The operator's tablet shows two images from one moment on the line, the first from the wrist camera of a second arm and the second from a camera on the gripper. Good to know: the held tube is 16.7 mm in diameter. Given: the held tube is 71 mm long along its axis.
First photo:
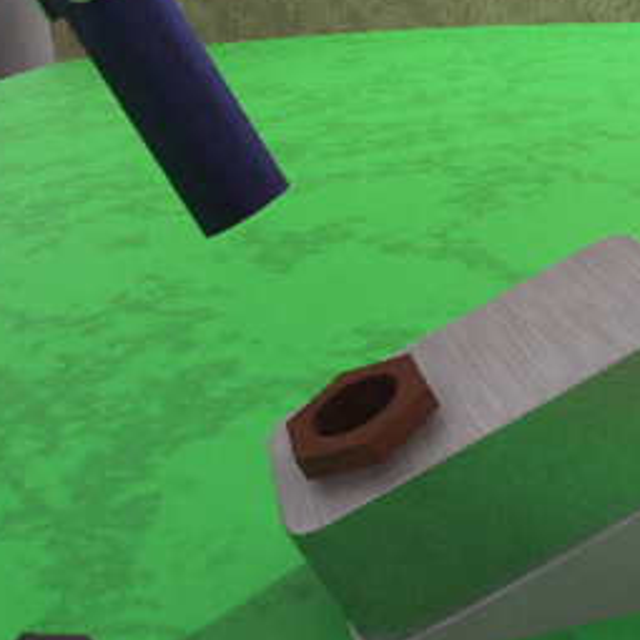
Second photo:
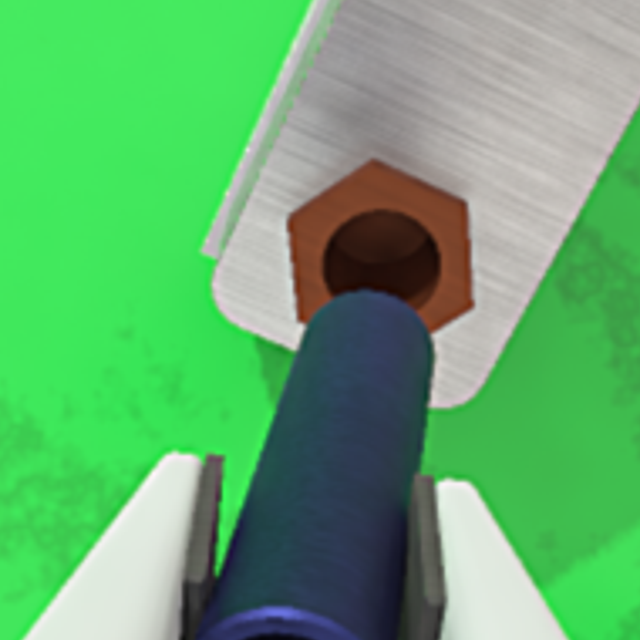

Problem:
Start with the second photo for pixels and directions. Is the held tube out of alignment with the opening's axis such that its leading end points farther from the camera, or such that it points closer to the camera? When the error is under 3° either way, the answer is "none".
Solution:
none

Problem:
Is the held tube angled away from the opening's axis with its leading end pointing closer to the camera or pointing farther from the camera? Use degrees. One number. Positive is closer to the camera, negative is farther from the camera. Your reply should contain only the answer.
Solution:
-1

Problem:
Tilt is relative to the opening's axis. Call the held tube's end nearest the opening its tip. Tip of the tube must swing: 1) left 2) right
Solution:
1
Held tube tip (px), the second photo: (367, 356)

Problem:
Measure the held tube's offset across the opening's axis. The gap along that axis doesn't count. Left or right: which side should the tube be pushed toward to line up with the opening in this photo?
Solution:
right

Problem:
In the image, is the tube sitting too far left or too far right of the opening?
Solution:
Left
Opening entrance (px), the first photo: (353, 404)
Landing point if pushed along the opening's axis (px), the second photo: (365, 250)
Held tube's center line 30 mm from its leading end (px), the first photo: (150, 59)
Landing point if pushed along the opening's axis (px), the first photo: (357, 394)
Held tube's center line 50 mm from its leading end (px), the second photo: (316, 564)
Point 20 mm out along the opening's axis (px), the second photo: (383, 316)
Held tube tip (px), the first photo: (247, 210)
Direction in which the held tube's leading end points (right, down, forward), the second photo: [0.10, -0.49, 0.87]

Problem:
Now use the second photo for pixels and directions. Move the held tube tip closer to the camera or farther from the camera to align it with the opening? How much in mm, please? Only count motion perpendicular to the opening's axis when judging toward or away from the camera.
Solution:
Farther, 2.6 mm

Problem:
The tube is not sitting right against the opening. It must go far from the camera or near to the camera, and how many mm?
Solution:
Far from the camera, by 2.6 mm.
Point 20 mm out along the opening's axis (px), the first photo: (298, 314)
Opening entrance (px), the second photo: (381, 266)

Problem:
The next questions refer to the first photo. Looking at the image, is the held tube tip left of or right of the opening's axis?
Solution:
Right

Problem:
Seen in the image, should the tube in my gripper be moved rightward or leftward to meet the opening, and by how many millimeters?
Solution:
Leftward, 1.5 mm

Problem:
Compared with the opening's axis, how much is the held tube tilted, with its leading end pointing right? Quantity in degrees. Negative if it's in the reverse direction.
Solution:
2
